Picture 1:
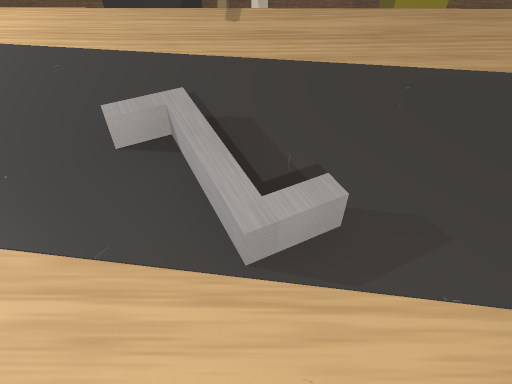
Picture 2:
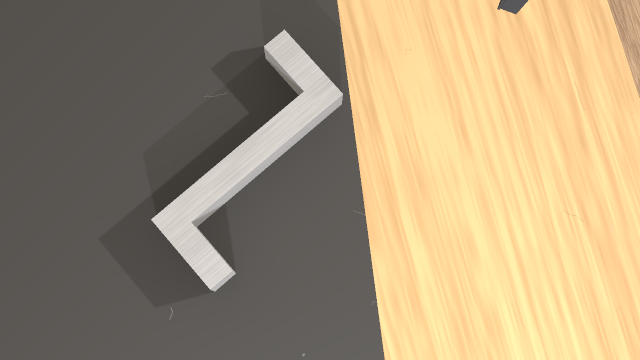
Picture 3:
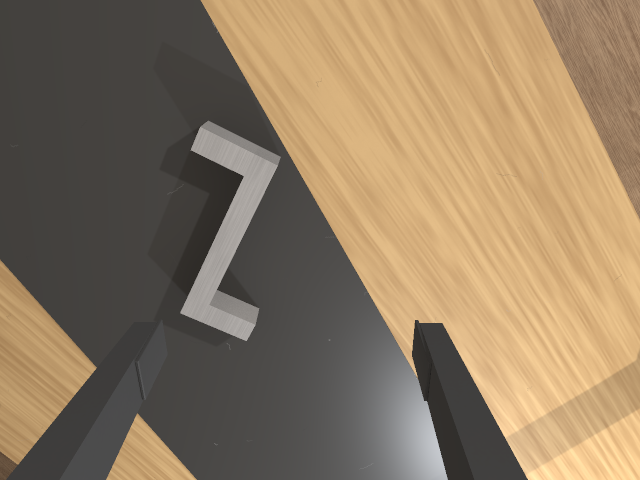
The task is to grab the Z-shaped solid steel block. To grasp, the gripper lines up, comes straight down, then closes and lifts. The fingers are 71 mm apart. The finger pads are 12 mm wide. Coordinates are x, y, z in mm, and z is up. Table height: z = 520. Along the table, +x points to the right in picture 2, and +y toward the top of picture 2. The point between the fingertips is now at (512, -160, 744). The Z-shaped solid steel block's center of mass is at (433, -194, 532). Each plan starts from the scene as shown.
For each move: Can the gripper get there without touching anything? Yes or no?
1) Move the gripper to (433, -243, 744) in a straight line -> Yes
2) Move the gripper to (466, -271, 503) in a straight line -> No
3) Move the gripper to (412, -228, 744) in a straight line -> Yes
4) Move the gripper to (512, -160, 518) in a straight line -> No
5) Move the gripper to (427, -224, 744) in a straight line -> Yes
